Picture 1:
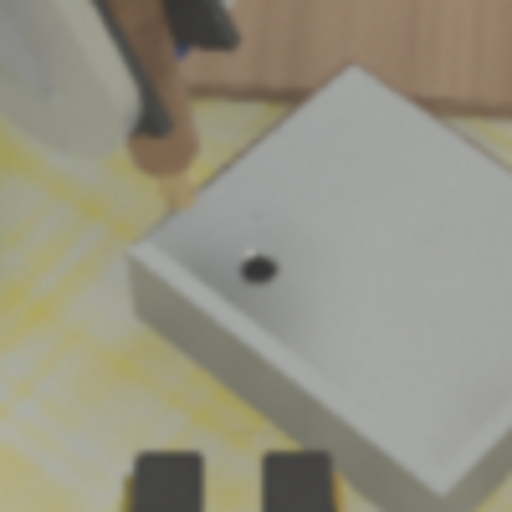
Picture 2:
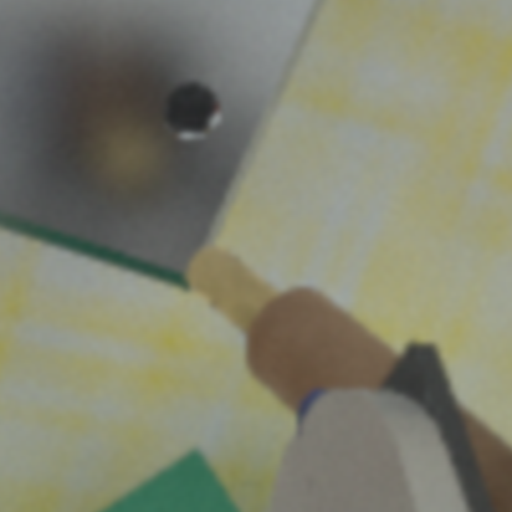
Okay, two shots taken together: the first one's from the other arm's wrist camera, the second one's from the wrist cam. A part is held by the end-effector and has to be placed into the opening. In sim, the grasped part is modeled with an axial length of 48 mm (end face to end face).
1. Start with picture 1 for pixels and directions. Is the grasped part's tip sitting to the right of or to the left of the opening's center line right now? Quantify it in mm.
9 mm left

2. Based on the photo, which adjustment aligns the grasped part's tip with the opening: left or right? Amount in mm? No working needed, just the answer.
9 mm right

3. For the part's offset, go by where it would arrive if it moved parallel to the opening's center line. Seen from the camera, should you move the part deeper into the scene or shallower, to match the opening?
Shallower

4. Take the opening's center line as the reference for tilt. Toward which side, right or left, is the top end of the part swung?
left

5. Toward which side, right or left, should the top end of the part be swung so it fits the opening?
right

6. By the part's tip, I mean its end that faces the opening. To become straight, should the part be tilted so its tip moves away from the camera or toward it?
It should be tilted so its tip moves toward the camera.

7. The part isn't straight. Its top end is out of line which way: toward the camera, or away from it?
toward
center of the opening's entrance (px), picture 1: (258, 268)
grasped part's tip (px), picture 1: (179, 196)
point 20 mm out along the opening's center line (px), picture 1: (255, 163)
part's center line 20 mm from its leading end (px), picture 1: (152, 108)
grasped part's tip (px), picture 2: (209, 269)
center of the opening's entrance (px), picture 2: (191, 110)
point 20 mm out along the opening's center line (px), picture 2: (289, 201)
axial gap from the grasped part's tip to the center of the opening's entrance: 8 mm
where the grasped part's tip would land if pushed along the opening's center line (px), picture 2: (174, 228)
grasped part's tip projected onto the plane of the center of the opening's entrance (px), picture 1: (183, 238)
